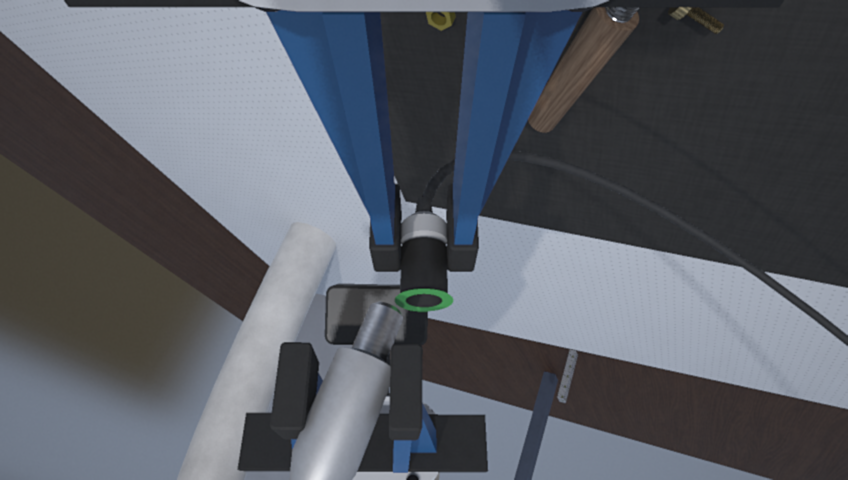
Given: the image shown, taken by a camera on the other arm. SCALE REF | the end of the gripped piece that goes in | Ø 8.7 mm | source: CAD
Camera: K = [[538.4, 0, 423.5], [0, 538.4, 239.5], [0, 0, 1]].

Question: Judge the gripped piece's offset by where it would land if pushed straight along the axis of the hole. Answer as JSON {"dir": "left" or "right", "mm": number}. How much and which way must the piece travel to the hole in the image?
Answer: {"dir": "right", "mm": 8.8}
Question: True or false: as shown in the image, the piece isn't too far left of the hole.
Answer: False
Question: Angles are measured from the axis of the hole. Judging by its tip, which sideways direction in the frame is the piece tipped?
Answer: Right
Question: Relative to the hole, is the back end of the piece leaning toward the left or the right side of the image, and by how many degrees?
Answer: Toward the left side, 20 degrees
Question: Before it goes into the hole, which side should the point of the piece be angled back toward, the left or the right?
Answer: It should be angled back toward the left.
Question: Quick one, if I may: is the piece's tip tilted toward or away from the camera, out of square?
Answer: Toward
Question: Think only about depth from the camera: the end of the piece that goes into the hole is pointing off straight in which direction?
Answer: Toward the camera
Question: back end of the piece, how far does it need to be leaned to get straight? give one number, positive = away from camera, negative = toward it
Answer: -2°
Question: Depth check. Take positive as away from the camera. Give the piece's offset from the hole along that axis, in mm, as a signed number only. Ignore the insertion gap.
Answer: -4.2
